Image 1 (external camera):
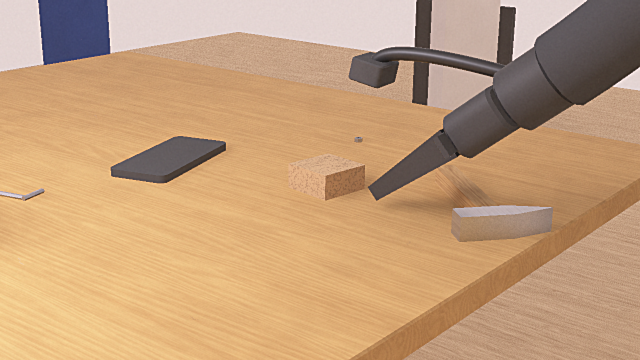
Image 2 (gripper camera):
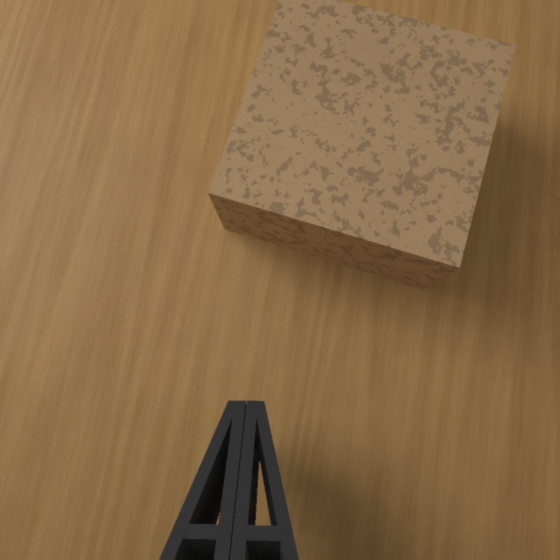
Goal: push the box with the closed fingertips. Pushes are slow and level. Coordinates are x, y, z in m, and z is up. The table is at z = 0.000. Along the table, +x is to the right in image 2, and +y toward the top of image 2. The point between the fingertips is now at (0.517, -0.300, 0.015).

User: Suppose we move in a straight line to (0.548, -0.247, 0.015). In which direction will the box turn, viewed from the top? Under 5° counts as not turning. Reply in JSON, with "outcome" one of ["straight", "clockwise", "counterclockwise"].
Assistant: {"outcome": "counterclockwise"}

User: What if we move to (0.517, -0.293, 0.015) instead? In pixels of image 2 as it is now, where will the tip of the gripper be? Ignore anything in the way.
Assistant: (248, 393)
